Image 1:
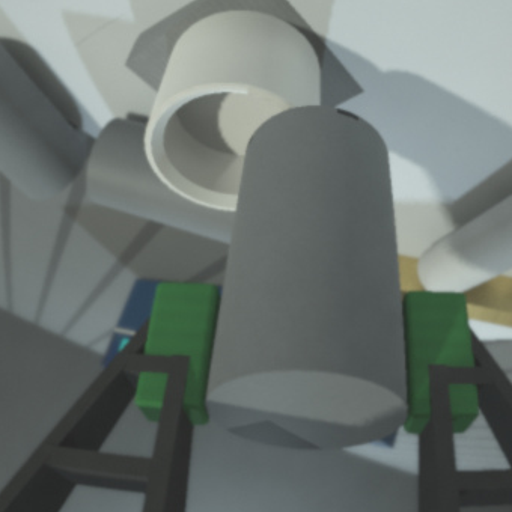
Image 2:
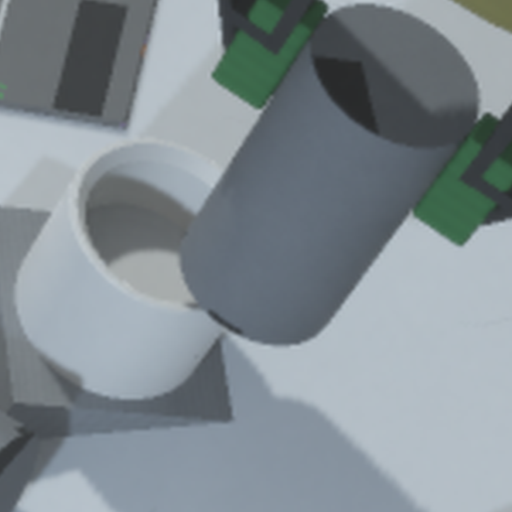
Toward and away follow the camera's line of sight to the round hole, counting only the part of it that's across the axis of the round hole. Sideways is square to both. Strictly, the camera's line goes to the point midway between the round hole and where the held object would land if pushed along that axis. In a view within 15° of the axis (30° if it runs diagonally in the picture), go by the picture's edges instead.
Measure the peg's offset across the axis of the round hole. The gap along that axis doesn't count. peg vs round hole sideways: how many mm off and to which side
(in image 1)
16.2 mm, right

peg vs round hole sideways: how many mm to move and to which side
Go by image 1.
16.2 mm, left

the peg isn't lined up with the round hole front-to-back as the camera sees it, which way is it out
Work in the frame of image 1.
forward, toward the camera

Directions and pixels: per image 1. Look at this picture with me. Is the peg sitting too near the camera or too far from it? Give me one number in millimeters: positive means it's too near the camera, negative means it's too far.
+1.3 mm

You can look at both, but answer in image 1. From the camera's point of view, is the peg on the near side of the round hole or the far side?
The near side.

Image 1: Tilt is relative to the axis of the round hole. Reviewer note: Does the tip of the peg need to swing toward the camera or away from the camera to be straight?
The tip needs to swing 3° toward the camera.

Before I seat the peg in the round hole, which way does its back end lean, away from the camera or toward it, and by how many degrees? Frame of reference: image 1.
Toward the camera, by 3 degrees.
